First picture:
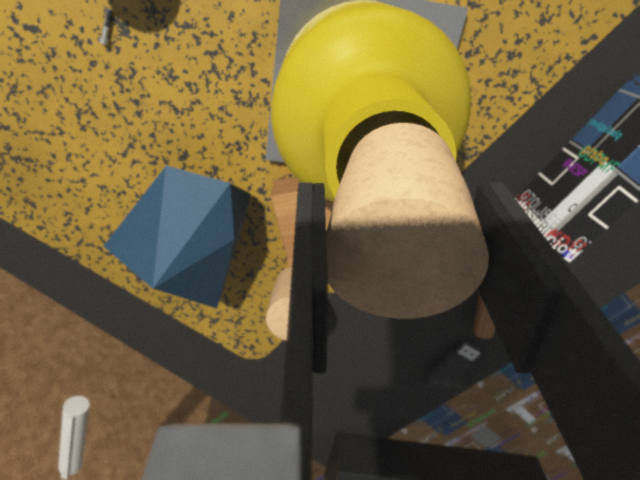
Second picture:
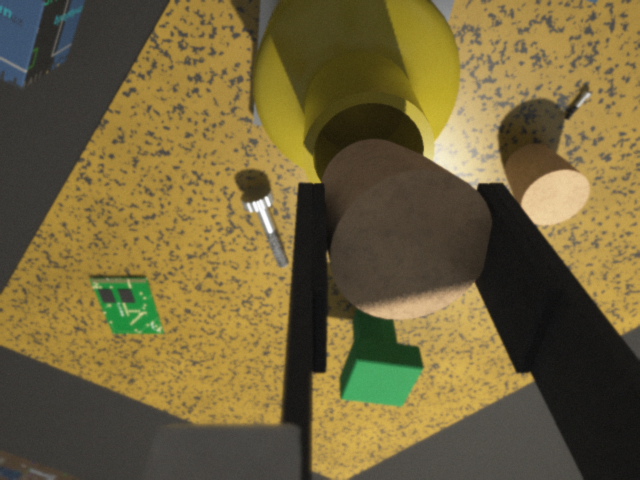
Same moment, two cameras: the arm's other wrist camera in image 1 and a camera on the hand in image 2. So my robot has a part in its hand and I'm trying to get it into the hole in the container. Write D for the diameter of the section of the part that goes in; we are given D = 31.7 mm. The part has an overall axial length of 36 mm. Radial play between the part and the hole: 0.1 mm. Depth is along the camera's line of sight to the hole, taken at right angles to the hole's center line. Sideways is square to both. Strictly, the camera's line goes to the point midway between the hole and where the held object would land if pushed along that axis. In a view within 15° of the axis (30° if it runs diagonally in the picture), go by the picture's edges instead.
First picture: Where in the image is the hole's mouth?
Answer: (390, 165)
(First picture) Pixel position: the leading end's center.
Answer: (400, 170)
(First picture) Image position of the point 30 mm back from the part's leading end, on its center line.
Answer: (401, 245)
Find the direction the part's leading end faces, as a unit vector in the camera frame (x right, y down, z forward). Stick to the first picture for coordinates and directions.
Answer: [0.13, -0.65, 0.75]
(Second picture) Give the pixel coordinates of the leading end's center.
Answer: (369, 189)
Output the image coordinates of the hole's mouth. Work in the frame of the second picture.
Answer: (368, 156)
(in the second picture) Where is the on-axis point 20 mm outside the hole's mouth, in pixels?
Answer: (375, 193)
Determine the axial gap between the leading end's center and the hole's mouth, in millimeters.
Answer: 12.5 mm
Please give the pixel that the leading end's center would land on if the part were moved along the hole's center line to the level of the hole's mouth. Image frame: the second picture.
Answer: (366, 166)
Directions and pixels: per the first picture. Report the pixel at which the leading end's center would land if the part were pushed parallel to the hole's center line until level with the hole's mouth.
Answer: (392, 155)
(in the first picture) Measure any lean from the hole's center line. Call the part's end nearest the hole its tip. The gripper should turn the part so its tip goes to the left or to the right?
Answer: So the tip goes to the left.
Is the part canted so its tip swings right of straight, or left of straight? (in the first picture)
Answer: Right
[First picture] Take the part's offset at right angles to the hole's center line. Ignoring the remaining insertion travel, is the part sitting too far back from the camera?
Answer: No.
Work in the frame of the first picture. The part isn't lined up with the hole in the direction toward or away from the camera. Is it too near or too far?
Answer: Too near
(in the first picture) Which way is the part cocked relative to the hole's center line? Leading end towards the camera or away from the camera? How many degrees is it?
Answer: Towards, 7°
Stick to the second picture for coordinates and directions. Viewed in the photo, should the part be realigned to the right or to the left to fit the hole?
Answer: Right
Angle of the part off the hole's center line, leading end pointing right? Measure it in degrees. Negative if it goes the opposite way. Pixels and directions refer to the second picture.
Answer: -10
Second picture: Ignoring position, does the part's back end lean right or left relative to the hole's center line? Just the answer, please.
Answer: Right
